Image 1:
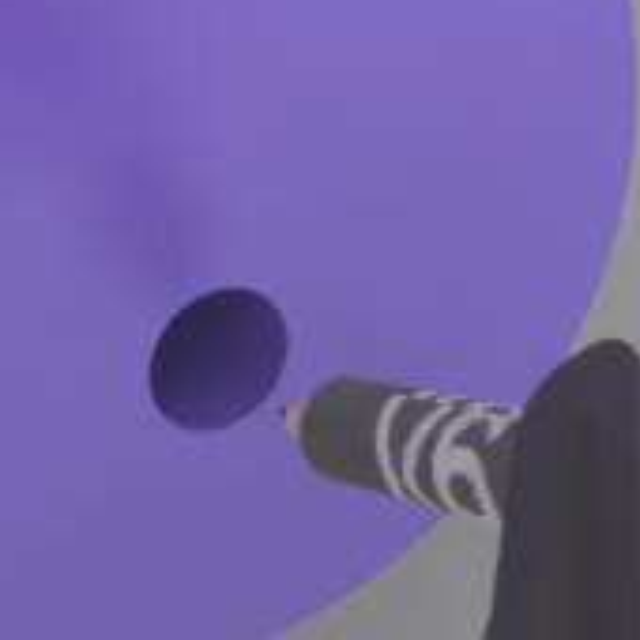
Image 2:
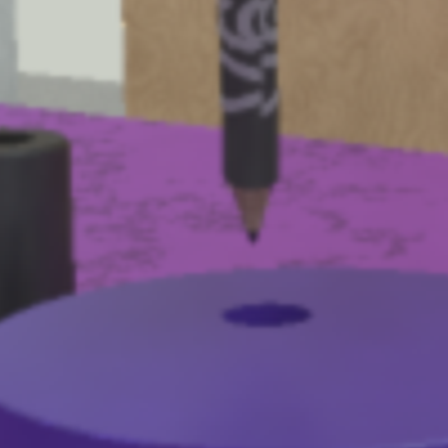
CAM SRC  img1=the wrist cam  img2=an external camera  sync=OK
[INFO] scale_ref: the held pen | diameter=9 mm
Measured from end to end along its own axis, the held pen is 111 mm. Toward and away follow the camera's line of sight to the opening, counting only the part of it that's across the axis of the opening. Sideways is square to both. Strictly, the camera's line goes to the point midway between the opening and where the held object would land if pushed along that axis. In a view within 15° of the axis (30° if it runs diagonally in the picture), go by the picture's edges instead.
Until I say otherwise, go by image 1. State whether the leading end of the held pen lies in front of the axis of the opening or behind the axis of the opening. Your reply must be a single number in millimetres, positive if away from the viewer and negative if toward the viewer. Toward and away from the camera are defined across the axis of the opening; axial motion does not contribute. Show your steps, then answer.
Image 1: leading end at (282,413), opening at (219,359)
Image 2: leading end at (253,243), opening at (266,314)
Let g be the gap along the axis, d the offset away from image 1's camera, and s the offset to the right in image 1
s ≈ 0.8 mm
In image 1 it looks 8.0 mm out along the axis: 0.55 g + 0.84 d = 8.0
In image 2 it looks 11.4 mm out along the axis: 0.97 g + 0.16 d - 0.2 s = 11.4
Solving: g = 11.6 mm, d = 1.9 mm
Answer: 1.9

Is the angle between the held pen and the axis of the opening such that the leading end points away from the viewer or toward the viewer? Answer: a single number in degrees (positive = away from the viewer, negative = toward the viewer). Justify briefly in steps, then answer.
Leading end at (282,413)
30 mm back along its center line: (442,450)
If it were straight, that would be at (424,561)
The difference has a component of 50.0 px toward the viewer
At about 9.27 px/mm, that's 50.0 / 9.27 = 5.4 mm
Its tail end leans asin(5.4 / 30) = 10° that way, so its leading end points away from the viewer
Answer: 10

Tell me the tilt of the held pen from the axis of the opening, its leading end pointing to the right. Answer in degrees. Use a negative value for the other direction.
-14
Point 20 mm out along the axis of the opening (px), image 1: (301,445)
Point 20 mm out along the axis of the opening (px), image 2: (265,192)
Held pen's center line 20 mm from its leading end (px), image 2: (250,131)
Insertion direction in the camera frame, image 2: [0.01, 0.98, 0.19]
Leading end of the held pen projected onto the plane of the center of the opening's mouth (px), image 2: (254,314)
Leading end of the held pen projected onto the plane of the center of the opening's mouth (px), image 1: (236,365)

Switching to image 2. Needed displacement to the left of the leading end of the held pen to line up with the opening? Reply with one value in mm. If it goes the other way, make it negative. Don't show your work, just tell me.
-2.0
